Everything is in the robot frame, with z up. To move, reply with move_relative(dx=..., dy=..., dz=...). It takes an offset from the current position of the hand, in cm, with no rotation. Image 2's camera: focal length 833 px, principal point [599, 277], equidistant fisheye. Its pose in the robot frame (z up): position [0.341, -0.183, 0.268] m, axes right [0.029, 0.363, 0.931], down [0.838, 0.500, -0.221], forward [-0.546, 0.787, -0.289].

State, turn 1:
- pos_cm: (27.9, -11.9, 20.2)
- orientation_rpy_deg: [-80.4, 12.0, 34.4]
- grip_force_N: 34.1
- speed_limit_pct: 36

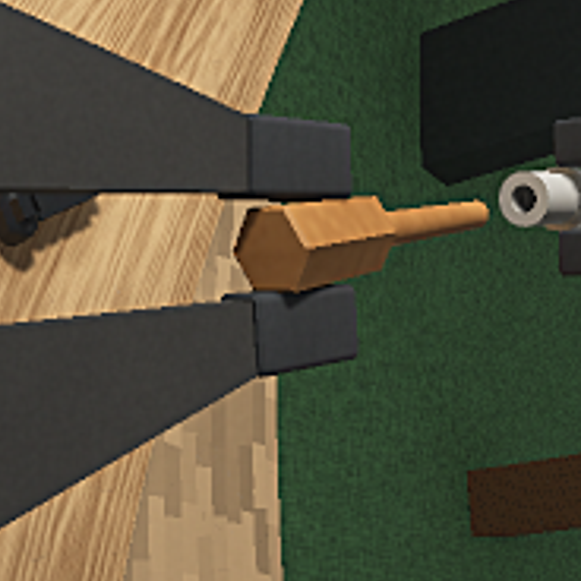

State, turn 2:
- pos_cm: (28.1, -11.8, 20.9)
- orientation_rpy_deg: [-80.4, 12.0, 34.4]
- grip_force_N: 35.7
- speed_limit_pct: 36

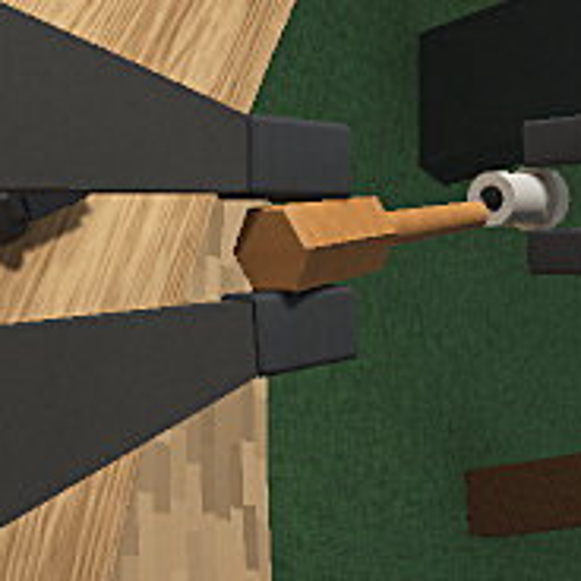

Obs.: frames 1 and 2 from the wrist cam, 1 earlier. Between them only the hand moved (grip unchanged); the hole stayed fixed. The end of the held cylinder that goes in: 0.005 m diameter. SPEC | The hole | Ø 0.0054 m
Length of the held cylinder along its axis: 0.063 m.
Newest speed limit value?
36%
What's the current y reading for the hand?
-11.8 cm
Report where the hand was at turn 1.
(27.9, -11.9, 20.2)
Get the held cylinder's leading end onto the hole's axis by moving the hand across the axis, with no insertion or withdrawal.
move_relative(dx=-0.3, dy=-0.2, dz=-0.1)
